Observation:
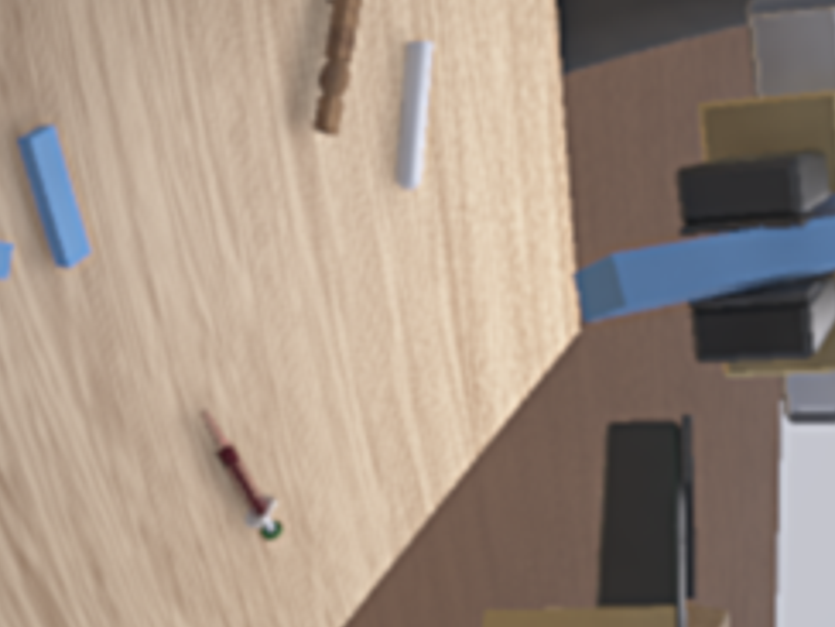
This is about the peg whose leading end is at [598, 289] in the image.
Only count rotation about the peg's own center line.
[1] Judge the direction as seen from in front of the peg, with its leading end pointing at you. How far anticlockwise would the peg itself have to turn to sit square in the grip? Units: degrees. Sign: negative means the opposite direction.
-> -15.5
